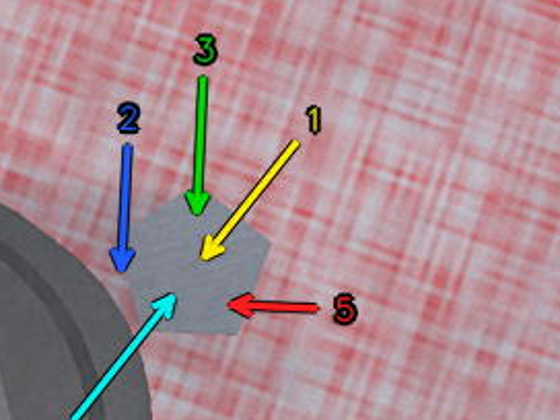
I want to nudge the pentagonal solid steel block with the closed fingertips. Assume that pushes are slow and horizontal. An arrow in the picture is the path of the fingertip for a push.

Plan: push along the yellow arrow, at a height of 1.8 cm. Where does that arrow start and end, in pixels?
From [295, 143] to [205, 256]

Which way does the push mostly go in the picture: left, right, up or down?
down

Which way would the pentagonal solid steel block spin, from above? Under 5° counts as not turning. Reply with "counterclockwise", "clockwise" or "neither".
neither
